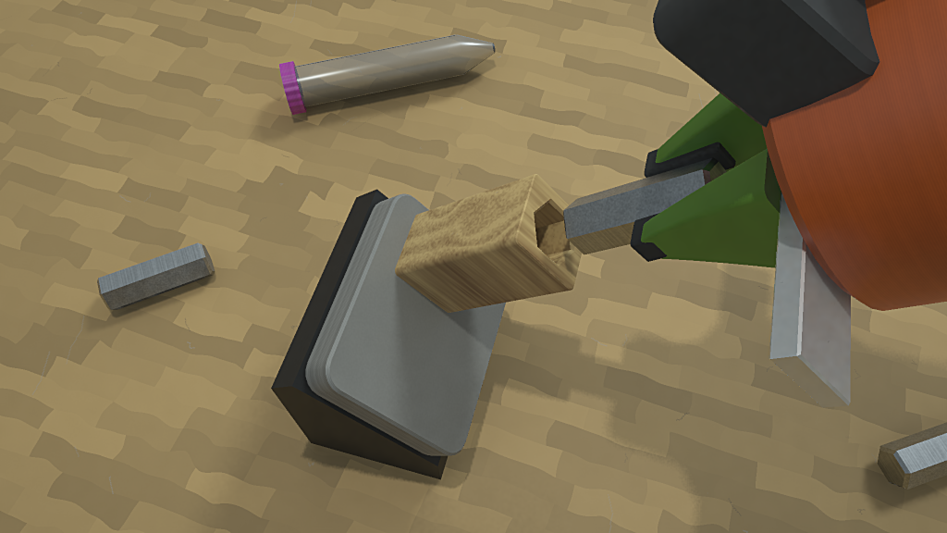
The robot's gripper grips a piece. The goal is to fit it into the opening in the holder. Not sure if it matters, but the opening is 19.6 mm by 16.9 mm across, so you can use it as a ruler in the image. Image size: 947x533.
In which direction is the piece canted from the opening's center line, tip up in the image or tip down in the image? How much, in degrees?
0°

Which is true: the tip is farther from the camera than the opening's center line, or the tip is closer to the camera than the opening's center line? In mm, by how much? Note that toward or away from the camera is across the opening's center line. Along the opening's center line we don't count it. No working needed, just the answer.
0 mm

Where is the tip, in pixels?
(577, 227)

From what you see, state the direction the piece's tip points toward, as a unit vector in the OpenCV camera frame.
[-0.71, 0.18, 0.68]

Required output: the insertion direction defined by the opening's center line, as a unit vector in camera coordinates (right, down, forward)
[-0.71, 0.17, 0.69]

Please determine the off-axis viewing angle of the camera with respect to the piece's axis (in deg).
56°

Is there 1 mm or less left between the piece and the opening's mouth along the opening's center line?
No

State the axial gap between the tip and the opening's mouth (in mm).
8 mm

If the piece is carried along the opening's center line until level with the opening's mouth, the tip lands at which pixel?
(555, 233)
